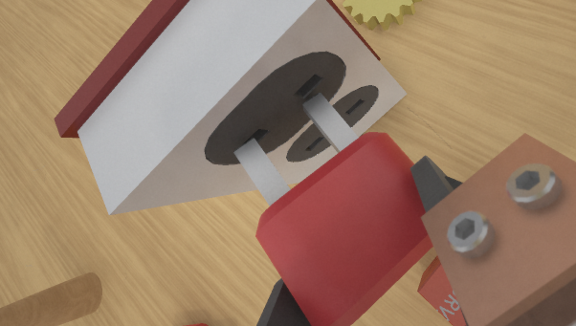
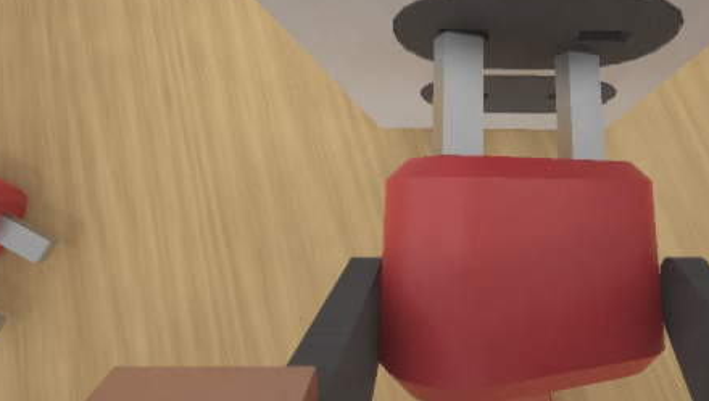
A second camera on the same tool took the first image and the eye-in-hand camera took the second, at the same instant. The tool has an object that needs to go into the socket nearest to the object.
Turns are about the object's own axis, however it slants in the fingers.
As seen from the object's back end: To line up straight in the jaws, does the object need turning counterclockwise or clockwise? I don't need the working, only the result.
Counterclockwise
